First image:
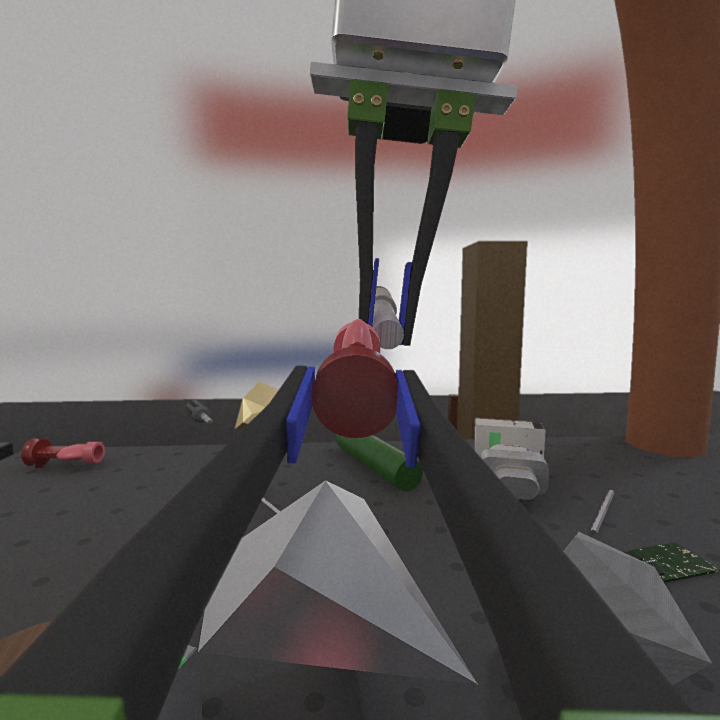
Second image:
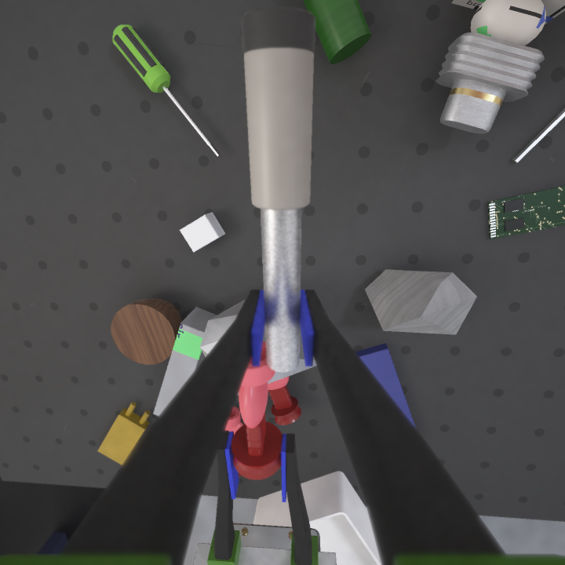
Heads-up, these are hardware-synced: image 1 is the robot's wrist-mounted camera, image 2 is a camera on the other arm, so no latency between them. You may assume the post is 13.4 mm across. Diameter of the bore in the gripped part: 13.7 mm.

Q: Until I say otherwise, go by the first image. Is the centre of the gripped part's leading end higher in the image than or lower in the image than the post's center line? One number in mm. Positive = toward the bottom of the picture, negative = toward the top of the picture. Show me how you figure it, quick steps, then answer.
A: Leading end at (357,343), post at (388,335)
Gap along the axis ≈ 0.2 mm
Pushed straight on, it lands at (357,343)
Its miss has a component of 8.5 px toward the bottom of the picture
Scale that way ≈ 2.19 px/mm
Offset = 8.5 / 2.19 = 3.9 mm
Answer: 3.9
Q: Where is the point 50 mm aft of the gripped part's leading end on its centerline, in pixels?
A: (356,380)
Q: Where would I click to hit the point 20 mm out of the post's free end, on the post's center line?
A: (392,346)
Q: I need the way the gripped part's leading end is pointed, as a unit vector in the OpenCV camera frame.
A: [0.00, -0.28, 0.96]
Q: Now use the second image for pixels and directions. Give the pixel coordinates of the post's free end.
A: (283,361)
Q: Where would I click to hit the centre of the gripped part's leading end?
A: (251,353)
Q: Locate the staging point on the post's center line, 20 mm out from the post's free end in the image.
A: (283,397)
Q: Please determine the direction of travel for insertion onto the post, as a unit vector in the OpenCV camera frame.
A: [-0.01, -0.90, -0.44]
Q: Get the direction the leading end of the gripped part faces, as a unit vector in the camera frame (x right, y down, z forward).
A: [-0.01, -0.90, -0.44]
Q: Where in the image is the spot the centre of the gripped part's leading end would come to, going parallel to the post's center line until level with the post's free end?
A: (251,353)
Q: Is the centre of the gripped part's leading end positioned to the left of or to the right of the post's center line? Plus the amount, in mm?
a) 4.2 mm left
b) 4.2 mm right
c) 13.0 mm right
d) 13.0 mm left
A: d
